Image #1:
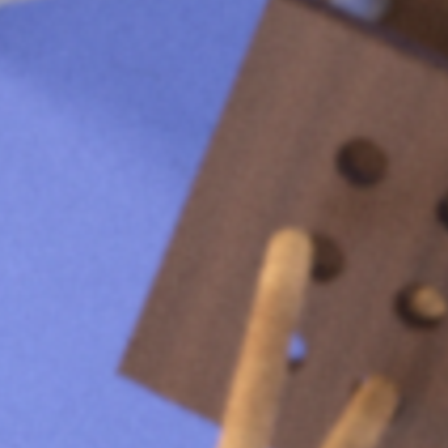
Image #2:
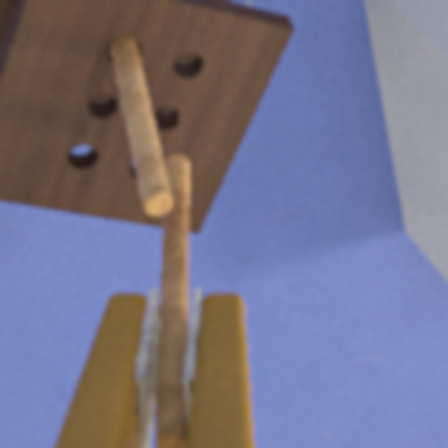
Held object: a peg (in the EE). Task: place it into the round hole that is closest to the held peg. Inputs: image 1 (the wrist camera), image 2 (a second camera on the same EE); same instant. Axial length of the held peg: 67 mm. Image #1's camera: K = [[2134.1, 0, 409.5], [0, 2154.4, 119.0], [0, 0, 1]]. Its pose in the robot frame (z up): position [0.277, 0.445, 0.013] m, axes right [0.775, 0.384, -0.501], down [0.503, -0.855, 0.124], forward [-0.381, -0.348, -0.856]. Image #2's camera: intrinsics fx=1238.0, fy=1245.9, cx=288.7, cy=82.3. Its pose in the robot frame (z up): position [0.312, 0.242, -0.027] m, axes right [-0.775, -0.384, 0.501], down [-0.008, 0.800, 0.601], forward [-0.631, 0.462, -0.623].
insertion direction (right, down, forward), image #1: [0.23, -0.28, 0.93]
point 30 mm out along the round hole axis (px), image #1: x=230, y=374
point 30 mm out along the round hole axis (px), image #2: x=194, y=235
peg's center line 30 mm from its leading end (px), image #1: x=251, y=415
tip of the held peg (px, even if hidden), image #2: x=177, y=163

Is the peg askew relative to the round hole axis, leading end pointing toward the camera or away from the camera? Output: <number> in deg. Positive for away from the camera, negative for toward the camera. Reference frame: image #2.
9.6
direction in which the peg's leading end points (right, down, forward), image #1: [0.07, -0.42, 0.90]
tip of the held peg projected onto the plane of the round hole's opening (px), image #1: x=312, y=222
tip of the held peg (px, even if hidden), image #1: x=292, y=247
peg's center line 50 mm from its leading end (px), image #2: x=172, y=355

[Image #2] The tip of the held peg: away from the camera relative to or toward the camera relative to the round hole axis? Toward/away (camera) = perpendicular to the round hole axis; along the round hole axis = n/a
away
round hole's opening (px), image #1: x=319, y=259
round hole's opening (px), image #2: x=165, y=119
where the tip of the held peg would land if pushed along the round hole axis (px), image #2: x=170, y=137
